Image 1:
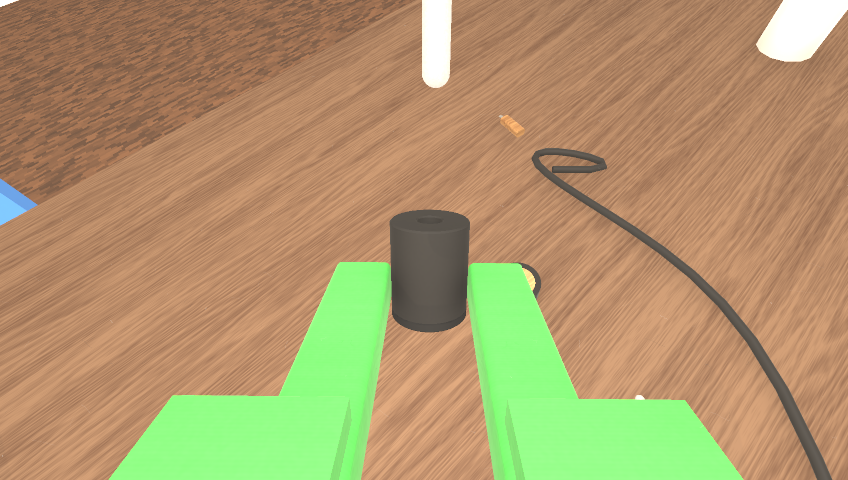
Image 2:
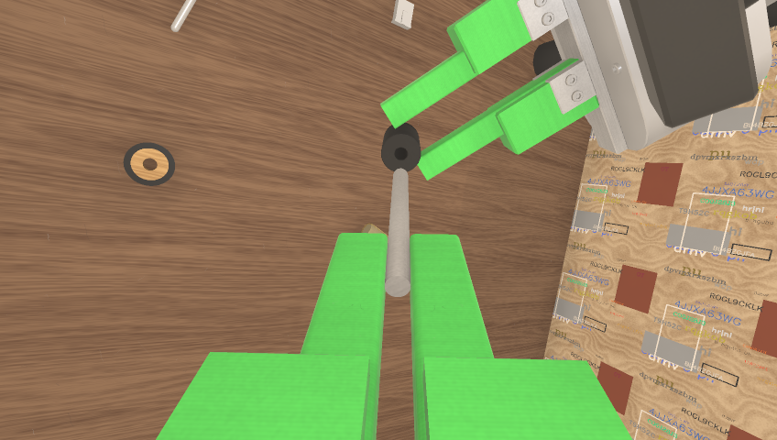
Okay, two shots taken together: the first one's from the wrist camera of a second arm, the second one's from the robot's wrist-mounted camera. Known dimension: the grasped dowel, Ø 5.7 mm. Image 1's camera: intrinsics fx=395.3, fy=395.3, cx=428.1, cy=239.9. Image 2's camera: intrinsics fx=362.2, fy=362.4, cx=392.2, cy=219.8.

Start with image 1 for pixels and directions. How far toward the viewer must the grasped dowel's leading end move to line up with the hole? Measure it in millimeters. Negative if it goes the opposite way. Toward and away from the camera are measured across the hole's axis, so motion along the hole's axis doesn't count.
-0.7

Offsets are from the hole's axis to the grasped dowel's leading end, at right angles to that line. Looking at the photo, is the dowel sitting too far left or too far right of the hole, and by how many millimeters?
Too far right, 1.0 mm

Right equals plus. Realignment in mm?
-1.0 mm
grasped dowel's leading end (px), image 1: (435, 87)
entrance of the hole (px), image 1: (429, 219)
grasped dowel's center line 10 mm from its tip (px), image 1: (436, 33)
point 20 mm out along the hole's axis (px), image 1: (430, 130)
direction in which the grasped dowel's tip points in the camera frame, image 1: [-0.01, 0.94, 0.34]
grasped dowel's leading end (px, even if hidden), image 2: (400, 173)
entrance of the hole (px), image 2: (400, 154)
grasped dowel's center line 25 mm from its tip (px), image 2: (399, 199)
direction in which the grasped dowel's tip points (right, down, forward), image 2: [0.03, -0.46, 0.89]
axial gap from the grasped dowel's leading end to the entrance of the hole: 28.5 mm
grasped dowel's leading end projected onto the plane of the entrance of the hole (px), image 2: (401, 151)
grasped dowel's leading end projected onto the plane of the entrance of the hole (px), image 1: (434, 220)

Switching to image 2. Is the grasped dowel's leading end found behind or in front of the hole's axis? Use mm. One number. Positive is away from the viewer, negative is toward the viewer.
-1.2

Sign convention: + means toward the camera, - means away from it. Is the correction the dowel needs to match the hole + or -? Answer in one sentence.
The correction is -.
